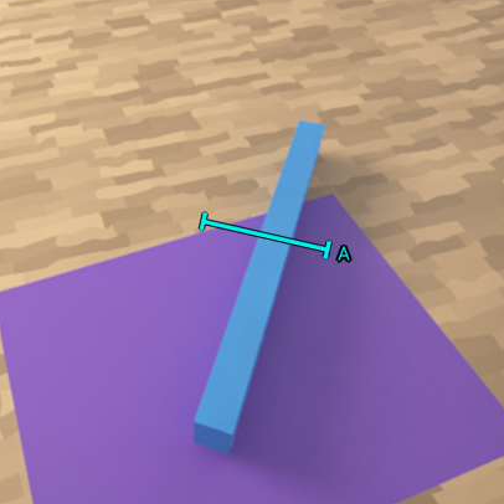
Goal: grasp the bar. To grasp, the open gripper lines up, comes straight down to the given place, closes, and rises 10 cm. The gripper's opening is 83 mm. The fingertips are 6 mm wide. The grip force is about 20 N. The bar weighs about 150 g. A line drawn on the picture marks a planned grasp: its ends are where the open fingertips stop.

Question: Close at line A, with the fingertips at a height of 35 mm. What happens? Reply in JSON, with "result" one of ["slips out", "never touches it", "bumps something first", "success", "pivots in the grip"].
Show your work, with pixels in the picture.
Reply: Open fingertips: (203, 221) and (327, 249)
Way in: clear.
Between the pads: nothing. They close 5 mm short of it.
Answer: {"result": "never touches it"}
